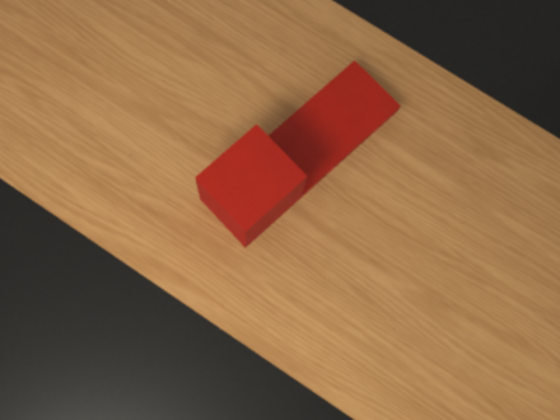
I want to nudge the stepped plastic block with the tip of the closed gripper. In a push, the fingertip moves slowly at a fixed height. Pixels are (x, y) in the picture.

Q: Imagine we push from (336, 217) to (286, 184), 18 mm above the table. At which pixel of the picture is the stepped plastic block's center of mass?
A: (270, 173)

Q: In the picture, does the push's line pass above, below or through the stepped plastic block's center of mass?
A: Through it

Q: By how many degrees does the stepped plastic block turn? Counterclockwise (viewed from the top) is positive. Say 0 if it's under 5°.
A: 0
